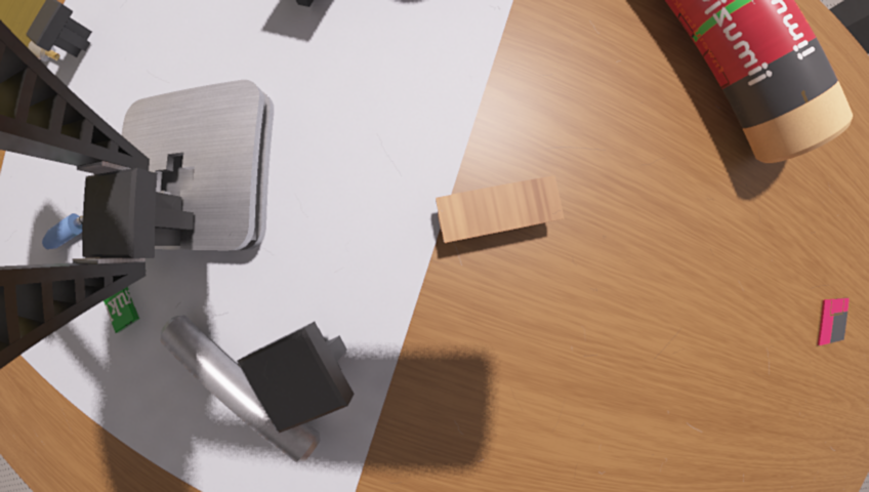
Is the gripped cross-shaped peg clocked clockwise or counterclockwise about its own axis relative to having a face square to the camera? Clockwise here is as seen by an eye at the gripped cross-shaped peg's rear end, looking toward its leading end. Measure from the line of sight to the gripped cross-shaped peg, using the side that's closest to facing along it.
Counterclockwise
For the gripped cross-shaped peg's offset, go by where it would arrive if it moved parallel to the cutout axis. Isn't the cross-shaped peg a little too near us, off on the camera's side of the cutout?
Yes
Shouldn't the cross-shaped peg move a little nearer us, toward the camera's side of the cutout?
No
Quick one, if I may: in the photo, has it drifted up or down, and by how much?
Down, 14.0 mm
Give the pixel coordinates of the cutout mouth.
(173, 179)
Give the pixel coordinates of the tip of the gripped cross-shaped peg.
(174, 221)
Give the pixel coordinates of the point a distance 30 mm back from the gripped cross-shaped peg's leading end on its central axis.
(113, 215)
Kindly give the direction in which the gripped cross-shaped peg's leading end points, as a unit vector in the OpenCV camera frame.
[0.00, 0.00, 1.00]
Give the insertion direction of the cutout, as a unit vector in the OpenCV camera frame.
[0.00, 0.00, 1.00]
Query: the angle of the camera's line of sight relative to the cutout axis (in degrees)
40°
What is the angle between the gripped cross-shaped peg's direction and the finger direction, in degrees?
0°
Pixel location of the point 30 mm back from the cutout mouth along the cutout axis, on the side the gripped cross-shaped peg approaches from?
(114, 163)
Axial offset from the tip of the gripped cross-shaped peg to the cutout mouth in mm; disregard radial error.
1.5 mm
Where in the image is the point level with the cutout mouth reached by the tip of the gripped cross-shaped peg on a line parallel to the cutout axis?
(177, 221)
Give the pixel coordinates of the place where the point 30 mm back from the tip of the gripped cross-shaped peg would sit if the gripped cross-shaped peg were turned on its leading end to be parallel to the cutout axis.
(113, 215)
